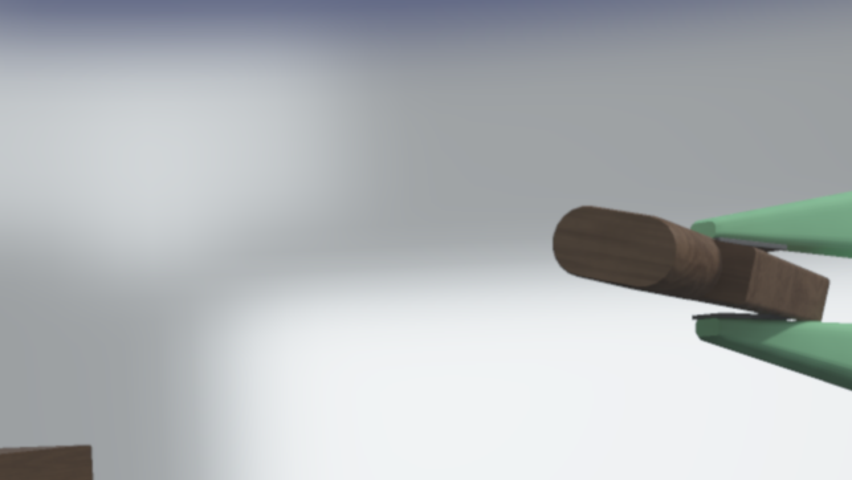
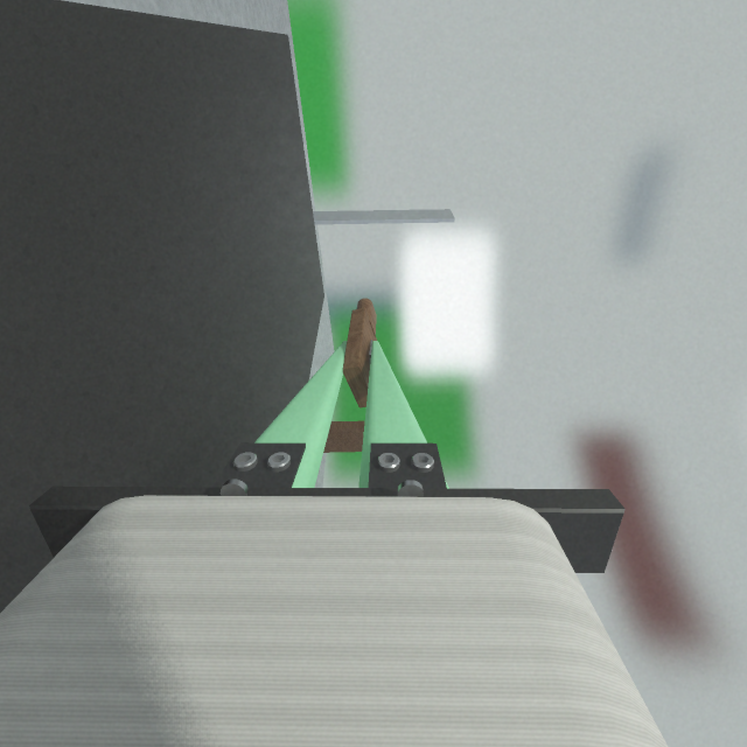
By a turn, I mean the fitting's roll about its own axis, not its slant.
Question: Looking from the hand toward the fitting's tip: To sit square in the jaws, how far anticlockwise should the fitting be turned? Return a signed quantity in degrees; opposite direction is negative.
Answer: -15
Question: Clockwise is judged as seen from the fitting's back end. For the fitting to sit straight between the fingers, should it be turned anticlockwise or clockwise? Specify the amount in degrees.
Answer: Clockwise, 15°
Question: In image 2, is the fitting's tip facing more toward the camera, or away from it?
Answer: Away
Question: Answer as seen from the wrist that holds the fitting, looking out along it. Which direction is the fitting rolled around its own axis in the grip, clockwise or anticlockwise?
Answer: Anticlockwise
